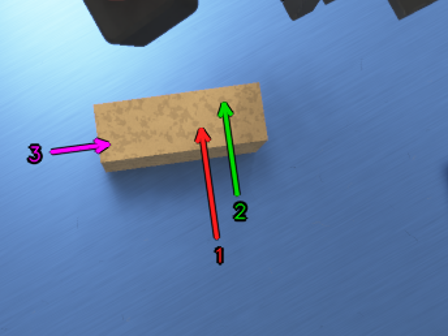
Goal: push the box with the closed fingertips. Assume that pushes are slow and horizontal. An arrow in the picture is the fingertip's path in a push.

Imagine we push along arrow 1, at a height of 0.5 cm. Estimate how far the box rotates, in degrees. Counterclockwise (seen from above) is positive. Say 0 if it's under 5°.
33
